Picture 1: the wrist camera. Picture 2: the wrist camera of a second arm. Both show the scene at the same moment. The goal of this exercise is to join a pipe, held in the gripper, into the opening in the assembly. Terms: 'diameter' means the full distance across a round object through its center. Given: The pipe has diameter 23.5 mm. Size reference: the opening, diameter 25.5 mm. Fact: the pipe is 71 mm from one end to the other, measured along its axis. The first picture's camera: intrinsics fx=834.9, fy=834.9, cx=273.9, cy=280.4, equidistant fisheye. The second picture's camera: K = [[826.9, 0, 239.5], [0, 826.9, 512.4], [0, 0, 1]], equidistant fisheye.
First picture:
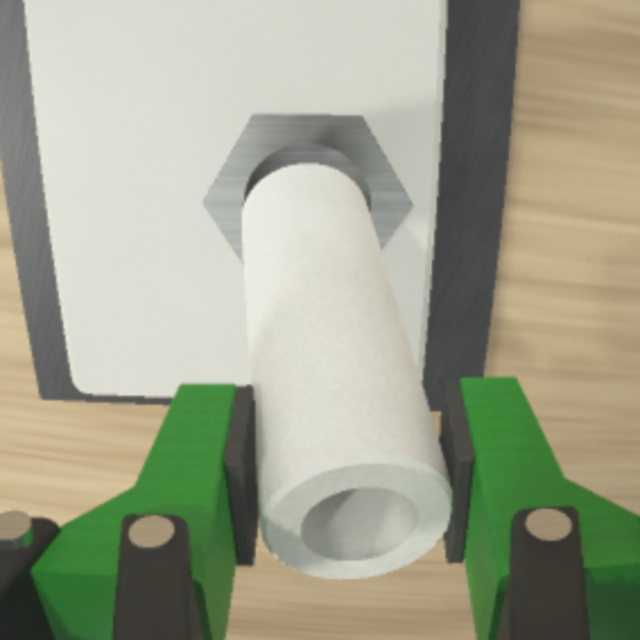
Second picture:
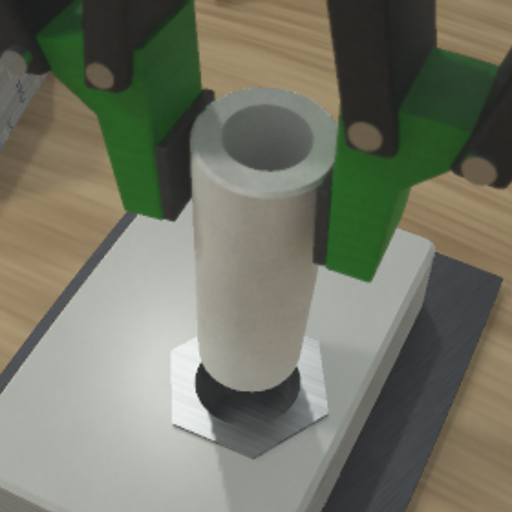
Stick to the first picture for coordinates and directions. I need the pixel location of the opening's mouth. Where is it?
(307, 204)
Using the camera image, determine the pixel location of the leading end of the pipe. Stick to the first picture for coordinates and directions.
(304, 220)
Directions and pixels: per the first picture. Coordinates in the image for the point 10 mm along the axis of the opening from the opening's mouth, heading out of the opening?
(305, 224)
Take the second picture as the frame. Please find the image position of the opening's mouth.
(247, 380)
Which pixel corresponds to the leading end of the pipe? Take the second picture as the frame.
(249, 344)
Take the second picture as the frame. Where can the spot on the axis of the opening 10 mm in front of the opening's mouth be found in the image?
(246, 356)
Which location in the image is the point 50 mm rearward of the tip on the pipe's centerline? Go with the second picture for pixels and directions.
(260, 216)
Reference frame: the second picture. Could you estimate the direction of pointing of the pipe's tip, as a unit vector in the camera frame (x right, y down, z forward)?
[-0.03, 0.27, 0.96]
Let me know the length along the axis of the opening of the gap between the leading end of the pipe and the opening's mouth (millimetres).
12.1 mm
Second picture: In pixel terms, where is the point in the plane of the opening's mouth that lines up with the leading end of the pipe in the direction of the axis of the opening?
(250, 375)
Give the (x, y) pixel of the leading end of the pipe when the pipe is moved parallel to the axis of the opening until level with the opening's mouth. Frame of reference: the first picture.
(306, 196)
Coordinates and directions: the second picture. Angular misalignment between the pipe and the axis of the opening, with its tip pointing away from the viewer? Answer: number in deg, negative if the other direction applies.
10
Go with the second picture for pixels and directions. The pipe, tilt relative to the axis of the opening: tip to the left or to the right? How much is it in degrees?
Left, 3°
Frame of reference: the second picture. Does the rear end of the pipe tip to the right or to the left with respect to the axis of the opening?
Right
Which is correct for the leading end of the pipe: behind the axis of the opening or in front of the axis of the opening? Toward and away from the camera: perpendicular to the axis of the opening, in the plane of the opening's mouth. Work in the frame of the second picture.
Behind
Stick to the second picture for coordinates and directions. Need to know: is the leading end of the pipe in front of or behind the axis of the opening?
Behind
